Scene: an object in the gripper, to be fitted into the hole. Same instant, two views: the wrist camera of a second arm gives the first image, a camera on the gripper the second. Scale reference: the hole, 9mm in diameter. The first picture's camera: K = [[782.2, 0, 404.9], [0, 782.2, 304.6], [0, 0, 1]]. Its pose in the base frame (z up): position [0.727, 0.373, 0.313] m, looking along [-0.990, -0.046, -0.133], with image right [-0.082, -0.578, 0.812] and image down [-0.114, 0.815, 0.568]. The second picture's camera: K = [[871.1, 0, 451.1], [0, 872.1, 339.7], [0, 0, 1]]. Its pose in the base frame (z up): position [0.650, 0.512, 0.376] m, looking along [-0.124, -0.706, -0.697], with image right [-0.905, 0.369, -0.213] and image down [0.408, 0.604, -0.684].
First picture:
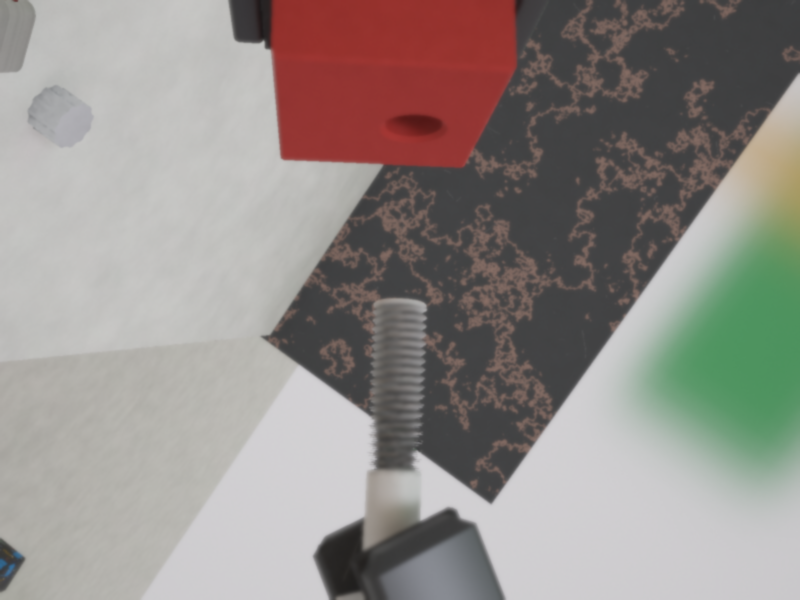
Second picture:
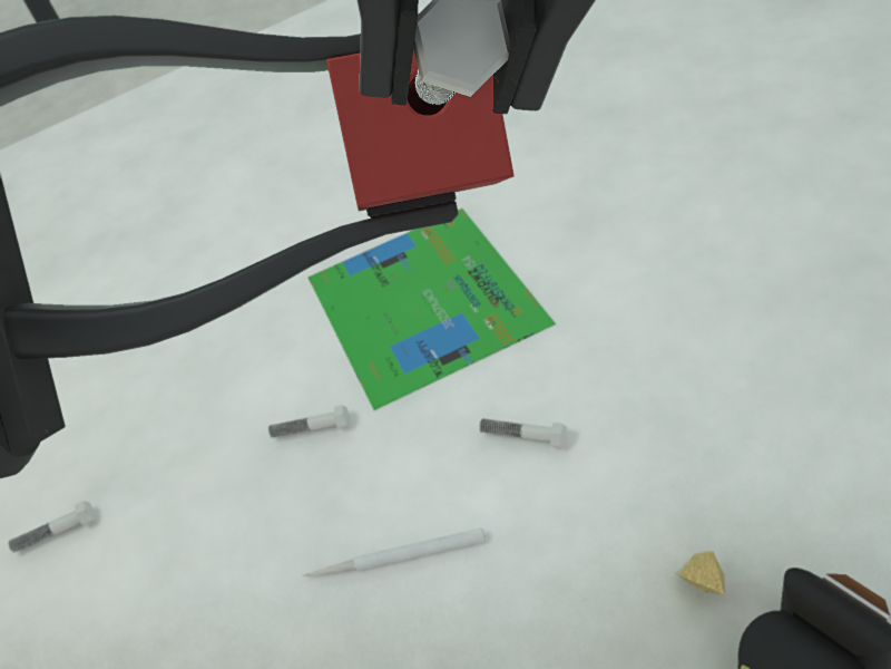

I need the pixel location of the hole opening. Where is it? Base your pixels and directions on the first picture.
(413, 129)
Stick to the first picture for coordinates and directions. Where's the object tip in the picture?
(400, 303)
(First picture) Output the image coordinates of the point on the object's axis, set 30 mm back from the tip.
(392, 514)
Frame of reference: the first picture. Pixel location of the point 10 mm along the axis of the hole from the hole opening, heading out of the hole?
(414, 190)
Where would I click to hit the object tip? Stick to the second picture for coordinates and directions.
(435, 83)
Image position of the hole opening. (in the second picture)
(427, 93)
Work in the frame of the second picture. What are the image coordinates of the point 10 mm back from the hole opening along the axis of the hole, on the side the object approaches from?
(430, 86)
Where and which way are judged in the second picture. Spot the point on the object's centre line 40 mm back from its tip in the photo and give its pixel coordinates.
(457, 46)
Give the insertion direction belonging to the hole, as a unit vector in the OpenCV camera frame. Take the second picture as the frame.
[-0.10, -0.12, 0.99]
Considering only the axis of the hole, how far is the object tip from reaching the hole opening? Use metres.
0.0279 m
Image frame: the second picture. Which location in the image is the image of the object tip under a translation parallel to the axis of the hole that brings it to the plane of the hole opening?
(425, 105)
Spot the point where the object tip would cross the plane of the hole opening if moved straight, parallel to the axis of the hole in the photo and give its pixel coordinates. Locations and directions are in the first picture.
(399, 126)
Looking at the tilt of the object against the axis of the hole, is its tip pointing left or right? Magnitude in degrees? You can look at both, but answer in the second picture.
0°
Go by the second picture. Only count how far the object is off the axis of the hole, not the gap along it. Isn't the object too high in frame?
No
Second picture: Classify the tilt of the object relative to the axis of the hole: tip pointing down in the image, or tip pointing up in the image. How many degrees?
up, 2°
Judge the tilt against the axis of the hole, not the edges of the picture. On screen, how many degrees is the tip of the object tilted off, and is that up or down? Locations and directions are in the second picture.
2°, up
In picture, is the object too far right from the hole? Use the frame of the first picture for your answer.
No
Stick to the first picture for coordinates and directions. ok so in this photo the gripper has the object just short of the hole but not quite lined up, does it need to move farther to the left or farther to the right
farther to the right
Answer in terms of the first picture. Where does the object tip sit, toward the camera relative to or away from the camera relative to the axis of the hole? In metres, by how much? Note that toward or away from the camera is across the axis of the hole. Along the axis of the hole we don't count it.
toward, 0.0012 m
